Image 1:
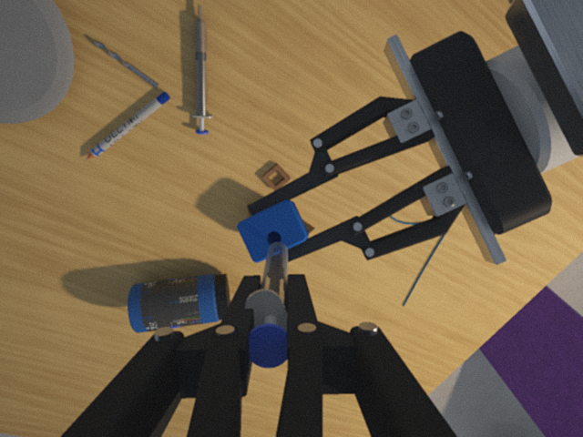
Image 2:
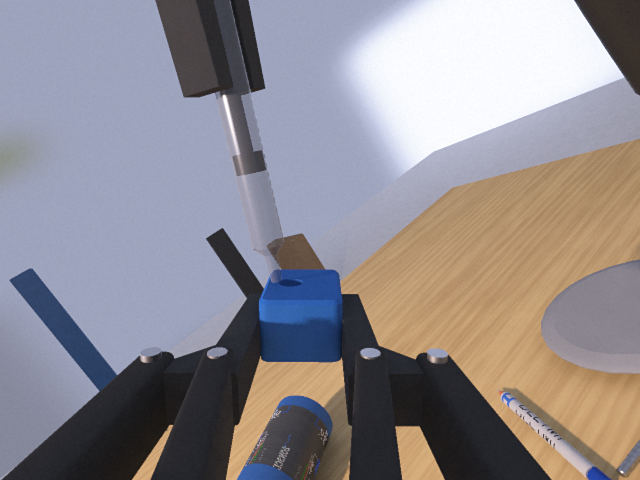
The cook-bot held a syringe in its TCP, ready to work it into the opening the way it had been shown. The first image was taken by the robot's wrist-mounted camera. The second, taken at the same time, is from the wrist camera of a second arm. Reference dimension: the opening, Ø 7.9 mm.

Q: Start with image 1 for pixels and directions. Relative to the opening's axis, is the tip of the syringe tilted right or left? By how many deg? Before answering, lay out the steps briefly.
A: Tip at x=278, y=245
50 mm back along its center line: x=275, y=277
If it were straight, that would be at x=262, y=256
The difference has a component of 12.1 px right
At about 2.47 px/mm, that's 12.1 / 2.47 = 4.9 mm
Its tail end leans asin(4.9 / 50) = 6° that way, so its tip points left
So: Left, 6°
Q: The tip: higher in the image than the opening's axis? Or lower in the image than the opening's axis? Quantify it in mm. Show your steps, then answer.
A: Tip at x=278, y=245, opening at x=273, y=238
Gap along the axis ≈ 0.8 mm
Pushed straight in, it lands at x=278, y=245
Its miss has a component of 6.7 px down in the image
Scale that way ≈ 1.87 px/mm
Offset = 6.7 / 1.87 = 3.6 mm
So: Lower, 3.6 mm
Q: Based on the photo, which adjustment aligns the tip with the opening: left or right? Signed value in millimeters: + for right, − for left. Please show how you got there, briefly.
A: Tip at x=278, y=245, opening at x=273, y=238
Gap along the axis ≈ 0.8 mm
Pushed straight in, it lands at x=278, y=245
Its miss has a component of 4.8 px right
Scale that way ≈ 1.86 px/mm
Offset = 4.8 / 1.86 = 2.6 mm
So: -2.6
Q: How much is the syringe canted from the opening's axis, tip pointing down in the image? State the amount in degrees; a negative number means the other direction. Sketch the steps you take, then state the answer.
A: Tip at x=278, y=245
50 mm back along its center line: x=275, y=277
If it were straight, that would be at x=262, y=256
The difference has a component of 20.9 px down in the image
At about 2.49 px/mm, that's 20.9 / 2.49 = 8.4 mm
Its tail end leans asin(8.4 / 50) = 10° that way, so its tip points up in the image
So: -10
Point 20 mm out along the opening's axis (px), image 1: x=268, y=241
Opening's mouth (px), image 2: x=290, y=282
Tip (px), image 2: x=276, y=280
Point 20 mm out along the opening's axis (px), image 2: x=289, y=221
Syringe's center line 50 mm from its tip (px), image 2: x=240, y=122
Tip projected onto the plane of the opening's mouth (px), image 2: x=277, y=283
